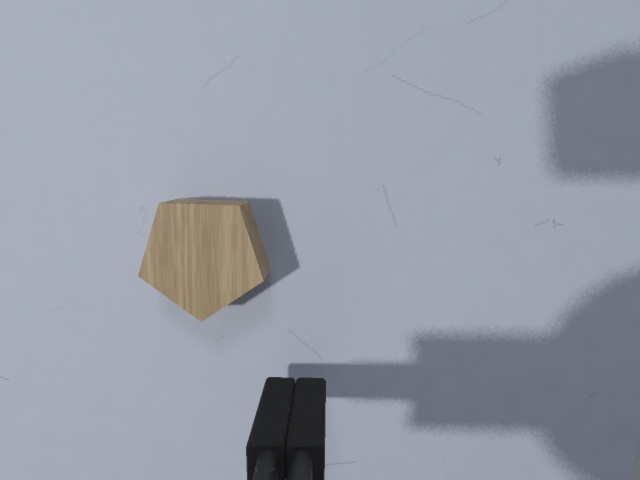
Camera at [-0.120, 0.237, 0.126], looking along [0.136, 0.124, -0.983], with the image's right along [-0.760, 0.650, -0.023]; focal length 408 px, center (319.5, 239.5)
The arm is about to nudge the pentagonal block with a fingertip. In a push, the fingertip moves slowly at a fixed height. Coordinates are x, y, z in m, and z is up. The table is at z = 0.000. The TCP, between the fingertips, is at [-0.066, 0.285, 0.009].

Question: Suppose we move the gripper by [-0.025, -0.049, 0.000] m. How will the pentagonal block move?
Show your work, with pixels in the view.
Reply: The push goes from [295, 394] to [250, 225].
In the view, it goes mostly up.
The center of mass is at [207, 253].
The push's line passes right of the center of mass.
Pushing up, right of the center of mass, turns it counterclockwise.
Answer: It slides, and turns counterclockwise by about 50° (seen from above).

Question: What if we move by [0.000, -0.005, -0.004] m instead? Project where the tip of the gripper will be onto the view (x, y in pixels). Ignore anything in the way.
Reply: [284, 375]
